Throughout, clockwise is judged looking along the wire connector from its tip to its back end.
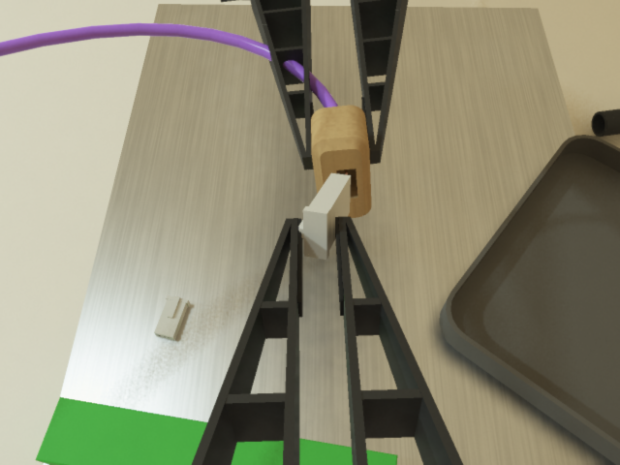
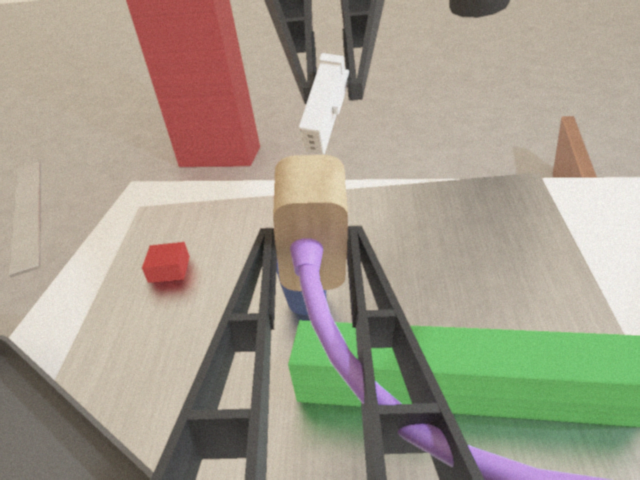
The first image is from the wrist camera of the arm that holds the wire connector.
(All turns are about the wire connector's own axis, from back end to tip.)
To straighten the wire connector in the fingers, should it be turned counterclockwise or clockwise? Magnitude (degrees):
Clockwise, 2 degrees
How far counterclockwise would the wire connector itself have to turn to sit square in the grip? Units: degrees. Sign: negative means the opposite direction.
-2
